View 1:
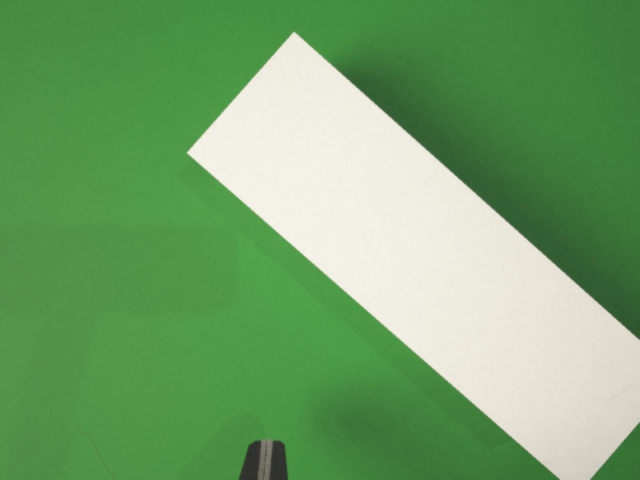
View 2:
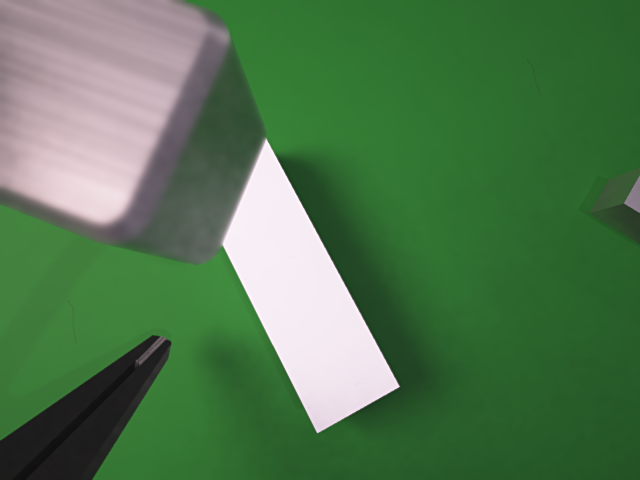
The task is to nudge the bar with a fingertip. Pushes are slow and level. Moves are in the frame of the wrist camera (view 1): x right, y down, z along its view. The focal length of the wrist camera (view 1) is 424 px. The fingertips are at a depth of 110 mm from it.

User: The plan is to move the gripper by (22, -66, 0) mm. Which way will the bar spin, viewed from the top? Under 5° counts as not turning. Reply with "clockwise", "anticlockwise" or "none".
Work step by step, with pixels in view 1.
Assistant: The push goes from (268, 449) to (351, 193).
In view 1, it goes mostly up.
The center of mass is at (421, 262). Projected to the push's height, it's at (426, 263).
The push's line passes left of the center of mass.
Pushing up, left of the center of mass, turns it clockwise.
Answer: clockwise

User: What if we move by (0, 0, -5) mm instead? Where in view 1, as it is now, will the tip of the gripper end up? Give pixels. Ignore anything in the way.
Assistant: (266, 458)

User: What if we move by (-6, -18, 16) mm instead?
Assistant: (253, 363)

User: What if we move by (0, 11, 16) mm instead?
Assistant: (274, 458)

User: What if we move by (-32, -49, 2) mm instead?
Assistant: (147, 258)

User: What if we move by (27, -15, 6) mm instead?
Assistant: (368, 382)
